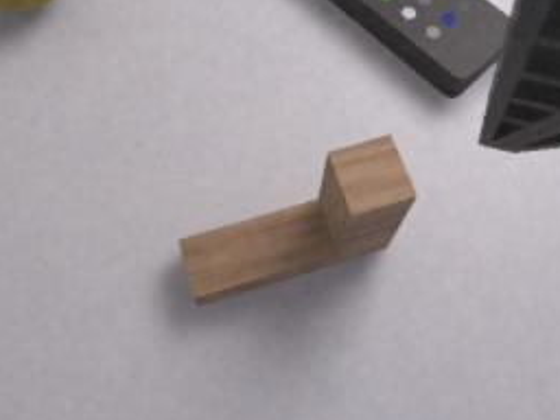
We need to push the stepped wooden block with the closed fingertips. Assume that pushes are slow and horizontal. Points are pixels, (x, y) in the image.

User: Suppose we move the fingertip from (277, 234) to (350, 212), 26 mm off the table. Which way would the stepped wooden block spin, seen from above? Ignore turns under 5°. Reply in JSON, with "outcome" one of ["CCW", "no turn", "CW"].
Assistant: {"outcome": "no turn"}
